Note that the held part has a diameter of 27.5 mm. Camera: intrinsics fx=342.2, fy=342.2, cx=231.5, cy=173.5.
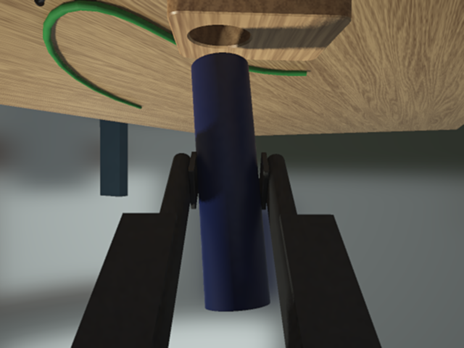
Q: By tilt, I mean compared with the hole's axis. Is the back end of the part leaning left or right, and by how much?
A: Right, 4°
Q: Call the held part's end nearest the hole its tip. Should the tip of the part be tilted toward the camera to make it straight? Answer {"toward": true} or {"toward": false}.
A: {"toward": true}
